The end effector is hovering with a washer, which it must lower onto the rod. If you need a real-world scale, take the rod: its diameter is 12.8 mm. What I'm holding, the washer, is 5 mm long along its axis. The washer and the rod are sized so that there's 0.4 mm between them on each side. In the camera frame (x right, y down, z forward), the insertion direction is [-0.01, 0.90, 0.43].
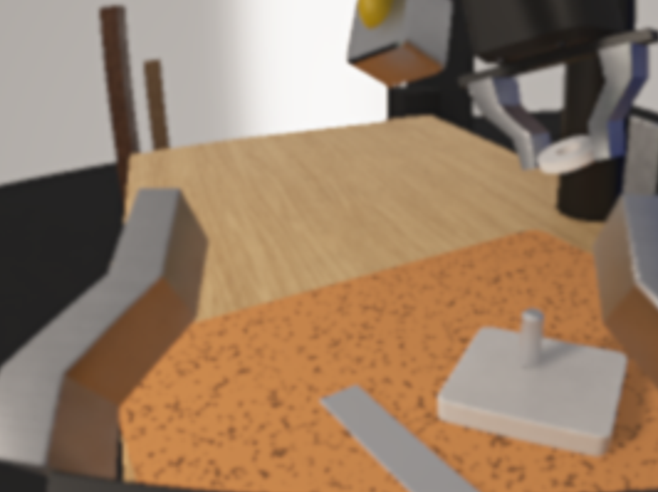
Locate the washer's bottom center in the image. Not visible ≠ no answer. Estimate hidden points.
(572, 158)

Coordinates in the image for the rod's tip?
(533, 312)

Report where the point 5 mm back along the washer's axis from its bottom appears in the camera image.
(568, 149)

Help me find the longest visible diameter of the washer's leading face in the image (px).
65 px

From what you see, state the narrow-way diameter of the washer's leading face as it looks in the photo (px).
21 px

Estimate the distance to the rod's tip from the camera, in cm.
34.6 cm

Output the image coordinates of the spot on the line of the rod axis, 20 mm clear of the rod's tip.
(536, 280)

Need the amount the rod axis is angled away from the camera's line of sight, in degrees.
60°

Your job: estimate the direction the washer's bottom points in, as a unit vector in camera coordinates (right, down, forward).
[0.39, 0.84, 0.38]

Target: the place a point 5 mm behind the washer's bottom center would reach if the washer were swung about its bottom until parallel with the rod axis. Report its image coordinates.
(572, 149)

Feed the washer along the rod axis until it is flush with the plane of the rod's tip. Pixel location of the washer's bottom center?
(555, 317)

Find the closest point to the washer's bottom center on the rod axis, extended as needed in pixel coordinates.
(546, 154)

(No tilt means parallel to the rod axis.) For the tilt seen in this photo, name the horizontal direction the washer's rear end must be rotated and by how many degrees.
Right, 23°

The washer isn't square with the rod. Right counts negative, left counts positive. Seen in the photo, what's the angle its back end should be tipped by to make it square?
-23°

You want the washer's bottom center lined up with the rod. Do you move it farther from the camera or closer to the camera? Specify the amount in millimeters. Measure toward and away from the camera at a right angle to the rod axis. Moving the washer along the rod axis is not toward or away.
Unclear from this view: probably between 3.0 mm closer and 10.0 mm farther. A closer look or another angle would help.
